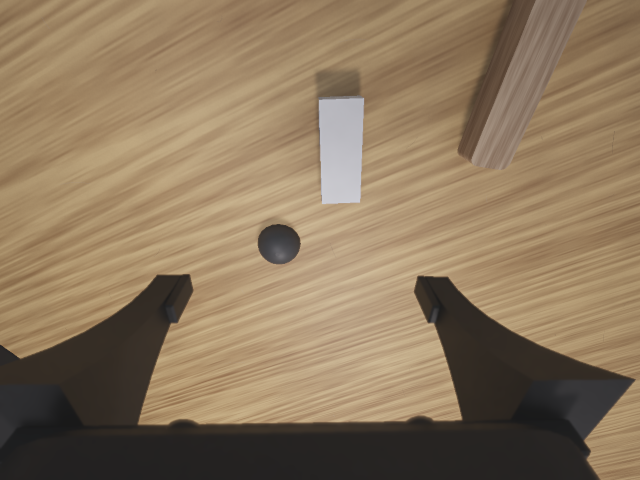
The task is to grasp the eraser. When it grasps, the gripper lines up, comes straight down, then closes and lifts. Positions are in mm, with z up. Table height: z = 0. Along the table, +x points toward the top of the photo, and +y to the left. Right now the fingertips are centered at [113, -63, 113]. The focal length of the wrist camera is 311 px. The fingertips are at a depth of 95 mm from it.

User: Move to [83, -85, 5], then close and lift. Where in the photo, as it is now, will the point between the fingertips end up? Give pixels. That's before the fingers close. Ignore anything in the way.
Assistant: [340, 215]

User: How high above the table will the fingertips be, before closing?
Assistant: 5 mm

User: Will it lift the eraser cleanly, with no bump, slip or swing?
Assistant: No
